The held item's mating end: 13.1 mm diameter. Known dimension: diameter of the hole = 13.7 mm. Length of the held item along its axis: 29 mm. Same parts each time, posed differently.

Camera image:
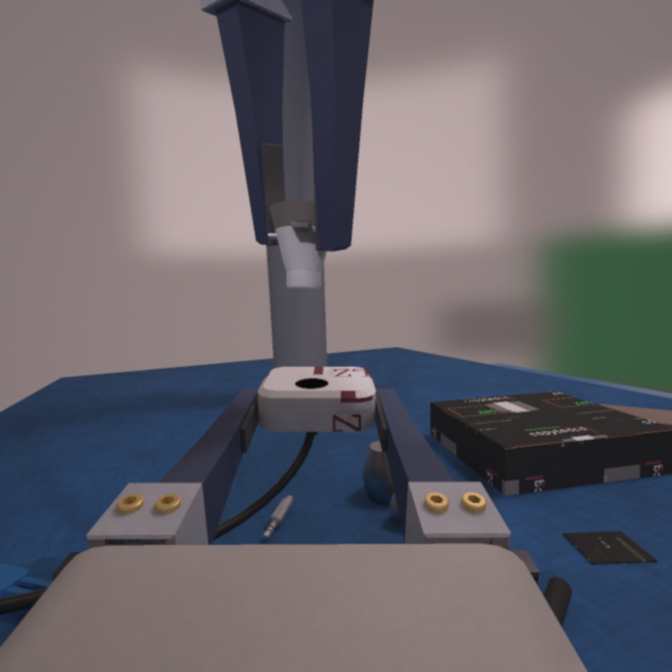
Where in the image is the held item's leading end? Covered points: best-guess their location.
(303, 287)
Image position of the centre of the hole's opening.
(311, 383)
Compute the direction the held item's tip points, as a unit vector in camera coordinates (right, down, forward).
[-0.01, 1.00, 0.07]

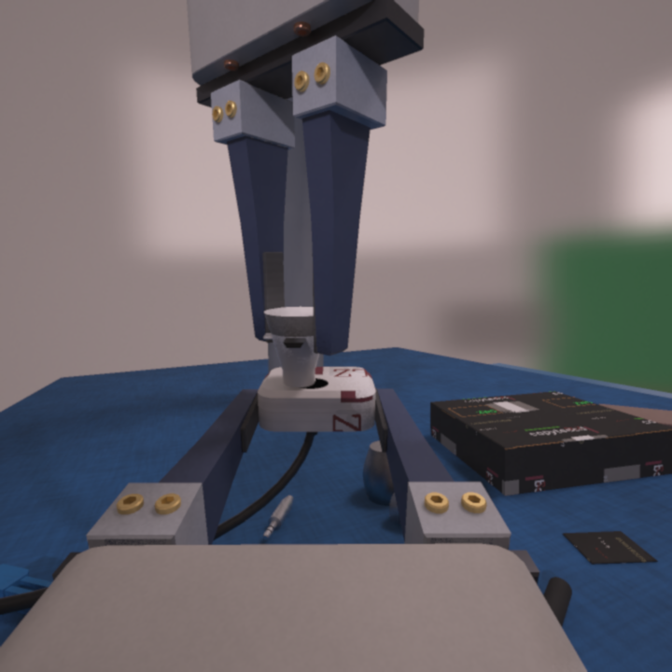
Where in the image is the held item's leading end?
(299, 382)
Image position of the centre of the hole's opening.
(311, 383)
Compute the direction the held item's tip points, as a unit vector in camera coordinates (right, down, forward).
[0.00, 0.98, 0.21]
